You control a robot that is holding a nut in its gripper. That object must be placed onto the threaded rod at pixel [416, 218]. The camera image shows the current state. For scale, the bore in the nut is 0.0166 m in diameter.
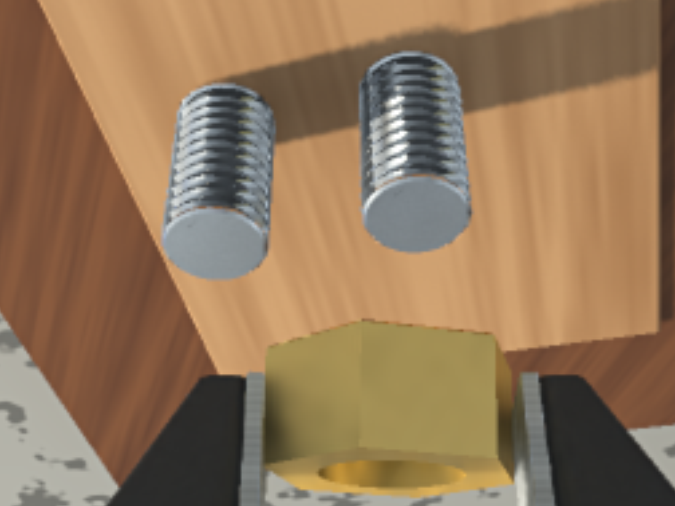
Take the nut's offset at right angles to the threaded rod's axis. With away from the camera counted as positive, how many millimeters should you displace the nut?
12 mm
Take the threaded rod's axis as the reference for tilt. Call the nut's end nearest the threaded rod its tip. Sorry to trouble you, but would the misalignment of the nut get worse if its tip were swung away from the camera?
No
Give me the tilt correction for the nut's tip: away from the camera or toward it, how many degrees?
Away from the camera, 21°
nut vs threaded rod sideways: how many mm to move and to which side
4 mm, right
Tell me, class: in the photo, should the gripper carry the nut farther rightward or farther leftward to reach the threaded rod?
It should carry it farther rightward.
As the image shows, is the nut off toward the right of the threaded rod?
No
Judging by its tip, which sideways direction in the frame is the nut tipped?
Right
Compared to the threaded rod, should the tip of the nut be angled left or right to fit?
Left.
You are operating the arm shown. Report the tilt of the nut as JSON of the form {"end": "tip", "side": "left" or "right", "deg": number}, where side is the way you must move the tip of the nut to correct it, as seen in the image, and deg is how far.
{"end": "tip", "side": "left", "deg": 3}
